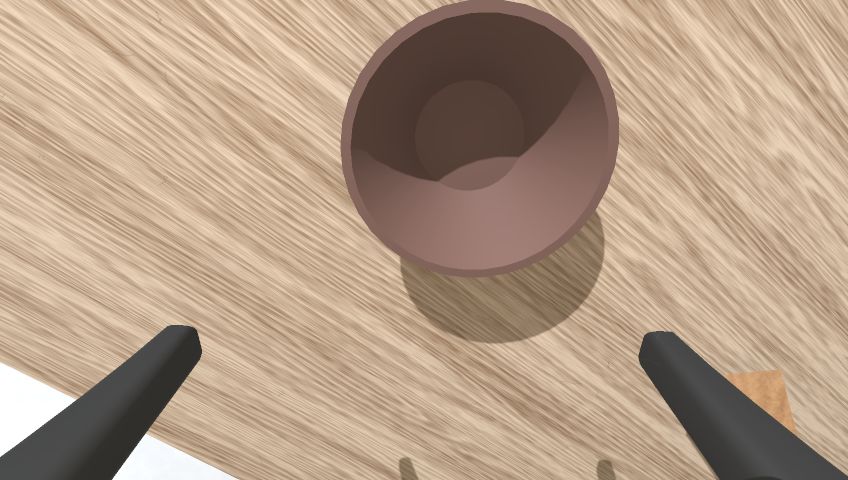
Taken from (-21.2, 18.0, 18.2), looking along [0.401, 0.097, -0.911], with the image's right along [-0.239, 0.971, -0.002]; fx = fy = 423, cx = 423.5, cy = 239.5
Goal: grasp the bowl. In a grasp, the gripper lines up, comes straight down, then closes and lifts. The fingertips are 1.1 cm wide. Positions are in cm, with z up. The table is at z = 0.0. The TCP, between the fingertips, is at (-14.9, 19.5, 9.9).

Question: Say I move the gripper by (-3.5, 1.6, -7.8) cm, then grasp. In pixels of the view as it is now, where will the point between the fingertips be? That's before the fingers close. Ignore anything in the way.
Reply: (484, 149)

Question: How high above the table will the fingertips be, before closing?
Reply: 2.1 cm

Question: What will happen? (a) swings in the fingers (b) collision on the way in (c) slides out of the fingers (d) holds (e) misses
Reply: d

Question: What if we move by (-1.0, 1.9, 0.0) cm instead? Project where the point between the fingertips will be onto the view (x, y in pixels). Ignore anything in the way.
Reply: (508, 325)

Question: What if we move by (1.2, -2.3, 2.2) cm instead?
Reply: (292, 439)
